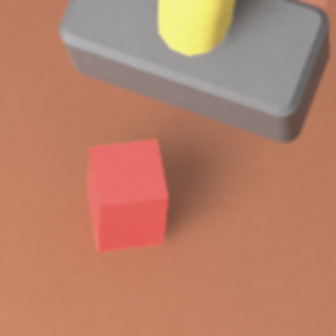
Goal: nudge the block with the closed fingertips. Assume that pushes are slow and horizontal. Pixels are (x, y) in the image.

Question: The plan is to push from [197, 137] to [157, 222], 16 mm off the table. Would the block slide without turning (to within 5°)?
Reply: No.
